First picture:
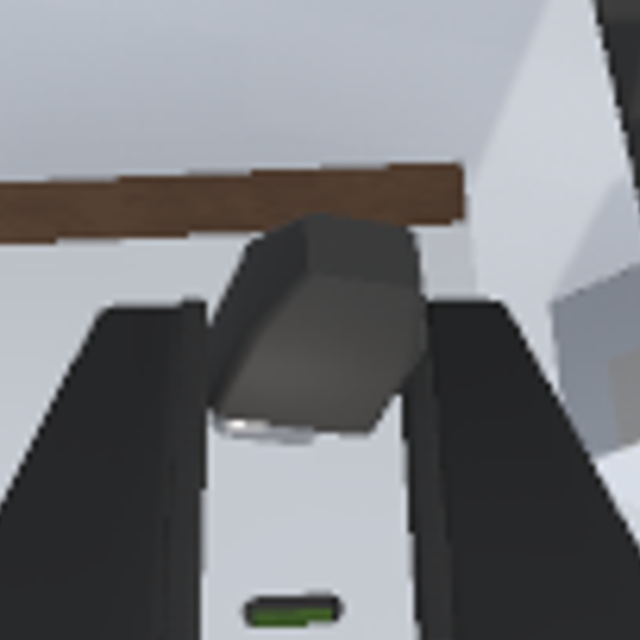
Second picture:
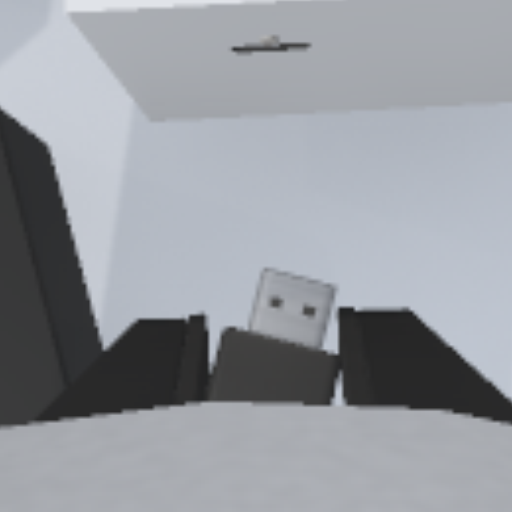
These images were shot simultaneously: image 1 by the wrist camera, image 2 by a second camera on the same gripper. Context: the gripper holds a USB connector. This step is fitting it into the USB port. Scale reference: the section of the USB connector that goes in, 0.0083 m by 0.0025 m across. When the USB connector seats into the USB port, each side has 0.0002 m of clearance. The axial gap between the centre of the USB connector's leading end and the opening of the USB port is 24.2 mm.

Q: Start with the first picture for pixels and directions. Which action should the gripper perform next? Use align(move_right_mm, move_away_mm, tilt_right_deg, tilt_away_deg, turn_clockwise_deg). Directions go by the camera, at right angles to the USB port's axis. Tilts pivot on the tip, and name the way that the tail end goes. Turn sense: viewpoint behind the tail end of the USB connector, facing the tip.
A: align(1.8, -4.7, -17, -2, -2)

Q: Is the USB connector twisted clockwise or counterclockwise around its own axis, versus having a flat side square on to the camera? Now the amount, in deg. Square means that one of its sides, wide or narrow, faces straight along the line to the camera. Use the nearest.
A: counterclockwise, 26 degrees
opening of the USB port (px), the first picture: (292, 610)
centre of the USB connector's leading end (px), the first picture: (262, 429)
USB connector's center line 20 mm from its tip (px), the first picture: (340, 289)
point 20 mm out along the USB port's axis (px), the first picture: (289, 508)
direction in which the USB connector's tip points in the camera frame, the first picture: [-0.30, 0.50, 0.81]
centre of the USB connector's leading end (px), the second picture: (300, 276)
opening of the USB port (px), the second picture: (271, 47)
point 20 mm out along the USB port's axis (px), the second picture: (279, 233)
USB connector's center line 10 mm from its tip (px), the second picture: (276, 368)
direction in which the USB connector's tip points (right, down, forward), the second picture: [0.25, -0.96, 0.14]
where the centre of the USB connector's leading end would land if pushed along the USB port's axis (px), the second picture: (289, 57)
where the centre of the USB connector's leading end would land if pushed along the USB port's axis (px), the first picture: (269, 560)
